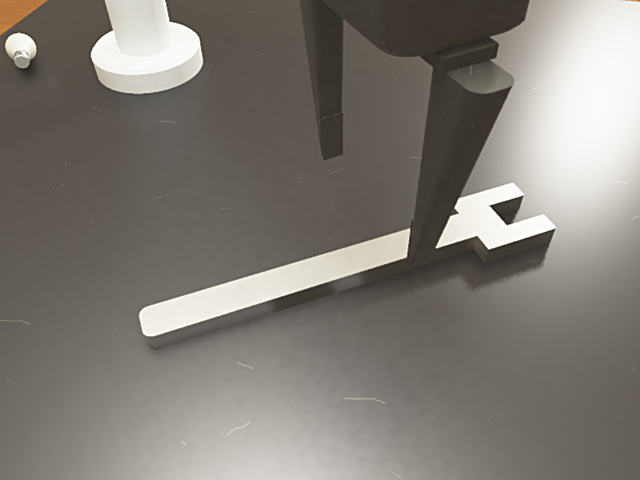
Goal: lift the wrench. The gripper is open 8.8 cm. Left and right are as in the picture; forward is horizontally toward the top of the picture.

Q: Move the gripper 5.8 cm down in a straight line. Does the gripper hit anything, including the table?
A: Yes.
